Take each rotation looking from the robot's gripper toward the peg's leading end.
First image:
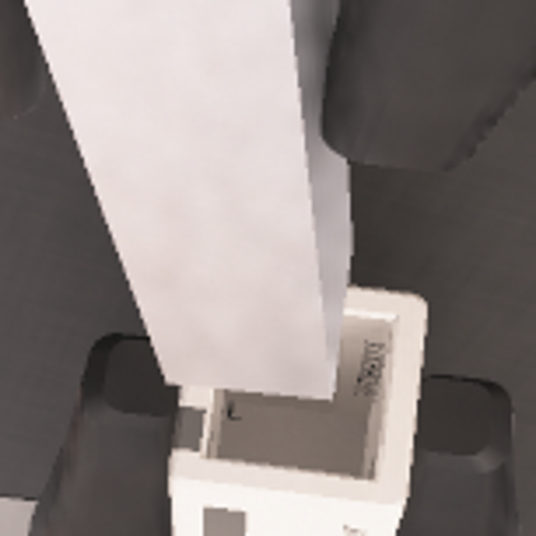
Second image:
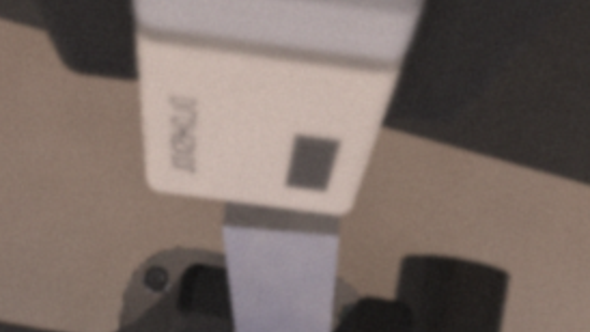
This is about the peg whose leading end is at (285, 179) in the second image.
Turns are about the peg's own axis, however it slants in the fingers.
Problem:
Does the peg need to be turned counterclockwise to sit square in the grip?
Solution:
yes
